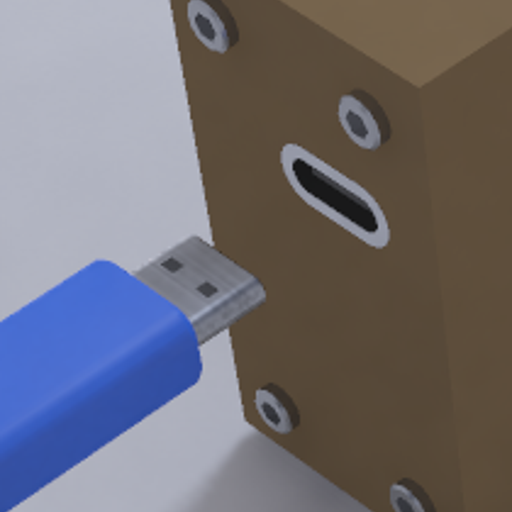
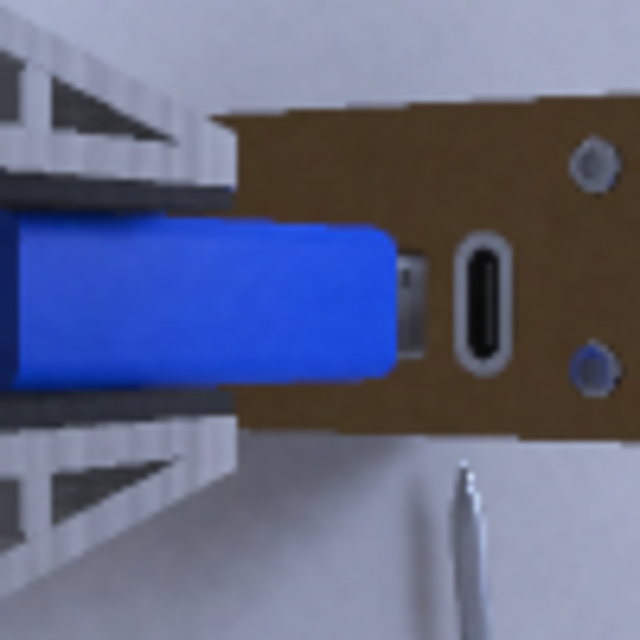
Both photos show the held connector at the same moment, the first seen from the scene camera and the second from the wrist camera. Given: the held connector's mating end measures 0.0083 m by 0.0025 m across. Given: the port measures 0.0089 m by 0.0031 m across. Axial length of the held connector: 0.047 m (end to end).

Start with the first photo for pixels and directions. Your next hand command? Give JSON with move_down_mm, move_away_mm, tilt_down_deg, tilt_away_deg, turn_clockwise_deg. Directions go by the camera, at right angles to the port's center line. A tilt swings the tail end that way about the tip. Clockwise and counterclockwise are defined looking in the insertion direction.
{"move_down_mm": 0.0, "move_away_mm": 0.0, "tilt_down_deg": 0, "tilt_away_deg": 0, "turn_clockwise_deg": 0}
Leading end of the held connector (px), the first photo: [228, 266]
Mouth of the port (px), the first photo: [335, 195]
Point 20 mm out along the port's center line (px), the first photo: [120, 338]
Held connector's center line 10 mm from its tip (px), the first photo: [118, 339]
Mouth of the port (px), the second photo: [483, 303]
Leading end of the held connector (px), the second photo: [414, 304]
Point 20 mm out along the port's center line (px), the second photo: [340, 303]
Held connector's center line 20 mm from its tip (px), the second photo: [254, 302]
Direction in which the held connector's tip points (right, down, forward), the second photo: [0.39, 0.01, 0.92]
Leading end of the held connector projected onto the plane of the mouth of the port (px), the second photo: [483, 304]
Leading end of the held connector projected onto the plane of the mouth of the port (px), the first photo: [335, 195]
